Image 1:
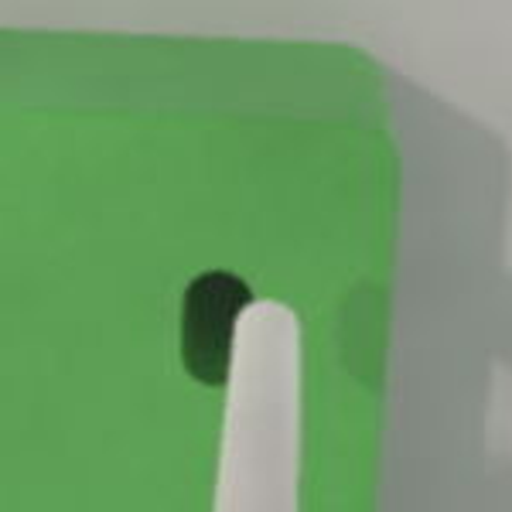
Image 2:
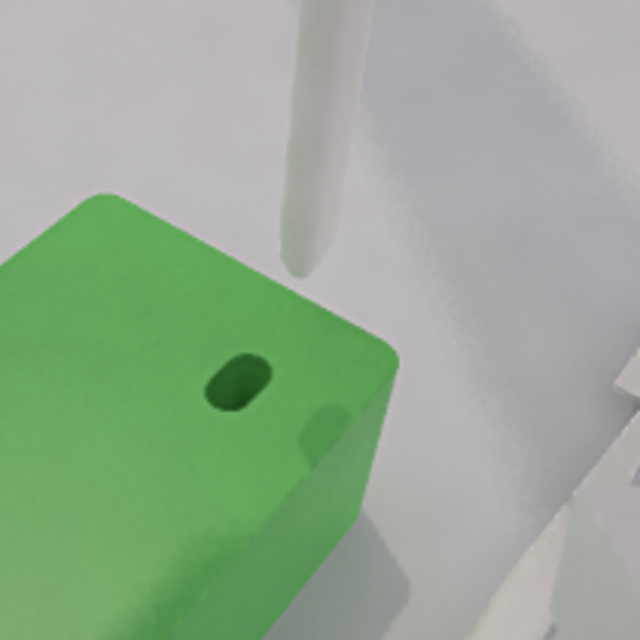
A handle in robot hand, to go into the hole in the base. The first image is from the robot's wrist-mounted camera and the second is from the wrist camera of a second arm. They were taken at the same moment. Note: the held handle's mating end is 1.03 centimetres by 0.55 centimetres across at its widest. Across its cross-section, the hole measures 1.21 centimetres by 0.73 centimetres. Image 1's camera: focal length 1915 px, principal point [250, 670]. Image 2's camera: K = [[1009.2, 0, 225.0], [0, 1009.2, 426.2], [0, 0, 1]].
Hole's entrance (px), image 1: [217, 329]
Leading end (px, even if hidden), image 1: [268, 343]
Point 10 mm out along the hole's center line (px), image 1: [214, 361]
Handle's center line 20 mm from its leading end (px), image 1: [263, 424]
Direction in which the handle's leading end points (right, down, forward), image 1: [0.03, -0.47, 0.88]
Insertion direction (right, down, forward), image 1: [0.02, -0.47, 0.88]
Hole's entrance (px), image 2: [238, 382]
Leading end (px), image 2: [305, 263]
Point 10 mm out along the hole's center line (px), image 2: [242, 336]
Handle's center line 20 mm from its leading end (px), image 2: [321, 135]
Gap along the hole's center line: 2.24 cm
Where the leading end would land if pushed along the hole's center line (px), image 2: [290, 373]
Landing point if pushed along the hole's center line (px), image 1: [270, 271]
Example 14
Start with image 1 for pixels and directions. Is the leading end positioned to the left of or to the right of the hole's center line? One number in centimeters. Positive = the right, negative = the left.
+0.49
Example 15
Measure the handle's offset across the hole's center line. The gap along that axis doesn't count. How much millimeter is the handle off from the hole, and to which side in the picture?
4.9 mm to the right
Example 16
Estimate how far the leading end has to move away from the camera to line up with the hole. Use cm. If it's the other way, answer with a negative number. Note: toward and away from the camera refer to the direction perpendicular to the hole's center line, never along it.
+0.63
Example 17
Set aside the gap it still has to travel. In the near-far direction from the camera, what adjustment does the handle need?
Move it farther from the camera.
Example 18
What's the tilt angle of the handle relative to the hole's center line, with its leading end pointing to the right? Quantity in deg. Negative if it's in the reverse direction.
+1
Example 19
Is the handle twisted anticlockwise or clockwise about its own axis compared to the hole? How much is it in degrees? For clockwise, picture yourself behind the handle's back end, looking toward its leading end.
Anticlockwise, 4°
